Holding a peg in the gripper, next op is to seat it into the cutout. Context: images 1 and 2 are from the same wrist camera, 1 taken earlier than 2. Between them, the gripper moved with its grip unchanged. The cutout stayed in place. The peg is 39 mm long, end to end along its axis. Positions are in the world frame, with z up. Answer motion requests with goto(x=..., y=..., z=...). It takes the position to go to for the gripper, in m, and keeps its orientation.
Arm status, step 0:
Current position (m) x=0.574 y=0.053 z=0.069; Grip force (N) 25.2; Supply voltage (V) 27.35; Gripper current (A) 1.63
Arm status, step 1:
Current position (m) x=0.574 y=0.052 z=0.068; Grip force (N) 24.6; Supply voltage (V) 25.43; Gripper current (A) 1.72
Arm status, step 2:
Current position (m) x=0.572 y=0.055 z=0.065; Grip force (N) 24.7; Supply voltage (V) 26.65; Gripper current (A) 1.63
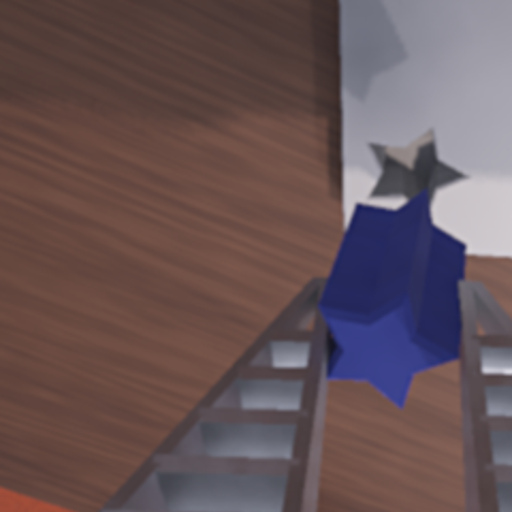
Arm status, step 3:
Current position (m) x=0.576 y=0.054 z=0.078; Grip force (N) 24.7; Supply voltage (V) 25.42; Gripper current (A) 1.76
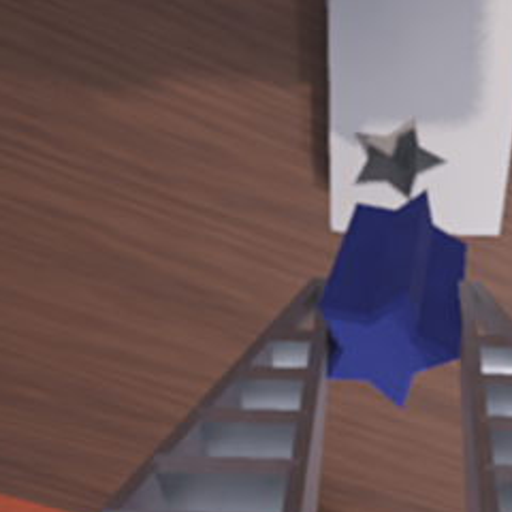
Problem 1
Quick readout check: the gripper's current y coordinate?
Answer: 0.054

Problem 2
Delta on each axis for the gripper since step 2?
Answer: x=0.004 y=-0.001 z=0.013

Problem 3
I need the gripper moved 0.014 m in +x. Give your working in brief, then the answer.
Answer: Now at x=0.576 y=0.054 z=0.078
Move by x=0.014 y=0.000 z=0.000
x: 0.576 + 0.014 = 0.590
y: 0.054 + 0.000 = 0.054
z: 0.078 + 0.000 = 0.078
So: goto(x=0.590, y=0.054, z=0.078)
